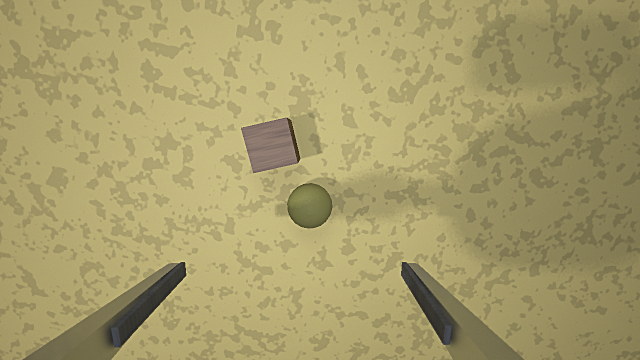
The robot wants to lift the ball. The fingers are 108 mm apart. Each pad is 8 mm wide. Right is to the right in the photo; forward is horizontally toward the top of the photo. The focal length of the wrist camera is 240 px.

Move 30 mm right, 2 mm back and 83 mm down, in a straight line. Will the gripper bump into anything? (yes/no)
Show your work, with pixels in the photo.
Path of the gripper's tip: [294, 268] to [338, 216]
Height above the table: 77 mm to -6 mm
After 82 mm, a finger hits the table at [404, 215].
Answer: yes
